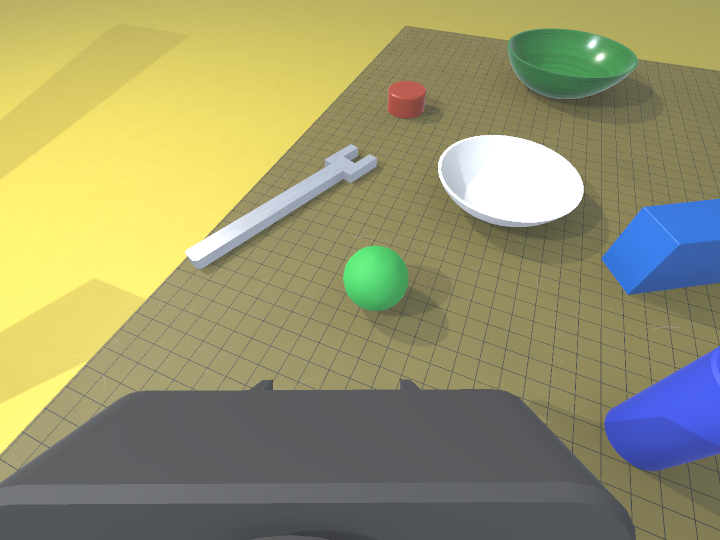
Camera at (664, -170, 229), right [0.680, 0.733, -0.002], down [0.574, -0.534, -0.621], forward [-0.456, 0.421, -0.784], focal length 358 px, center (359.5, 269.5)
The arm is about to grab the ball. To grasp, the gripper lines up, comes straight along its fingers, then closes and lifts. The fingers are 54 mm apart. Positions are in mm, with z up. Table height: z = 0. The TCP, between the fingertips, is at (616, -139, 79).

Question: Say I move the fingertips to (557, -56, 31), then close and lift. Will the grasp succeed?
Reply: Yes.

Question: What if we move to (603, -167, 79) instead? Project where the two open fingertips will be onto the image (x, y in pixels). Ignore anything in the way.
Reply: (197, 409) and (330, 409)

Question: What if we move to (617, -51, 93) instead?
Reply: (416, 258) and (525, 258)

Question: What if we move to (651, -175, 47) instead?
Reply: (265, 535) and (397, 535)

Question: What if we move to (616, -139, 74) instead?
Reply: (275, 390) and (399, 389)

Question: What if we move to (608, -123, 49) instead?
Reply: (300, 375) and (404, 374)

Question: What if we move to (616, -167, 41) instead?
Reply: (238, 455) and (352, 454)
